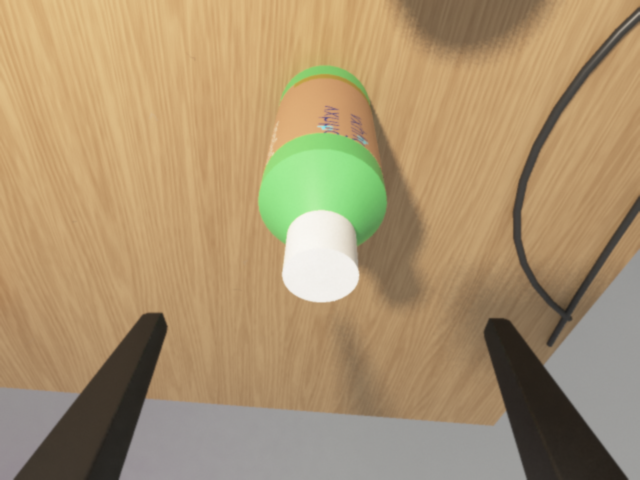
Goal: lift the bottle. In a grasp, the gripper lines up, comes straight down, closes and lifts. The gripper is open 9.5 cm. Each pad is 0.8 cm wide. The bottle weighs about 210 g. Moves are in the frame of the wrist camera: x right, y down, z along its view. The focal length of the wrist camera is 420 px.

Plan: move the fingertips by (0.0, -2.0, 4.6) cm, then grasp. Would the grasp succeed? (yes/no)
yes

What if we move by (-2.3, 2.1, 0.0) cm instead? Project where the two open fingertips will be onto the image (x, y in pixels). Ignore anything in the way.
(89, 389) and (409, 395)
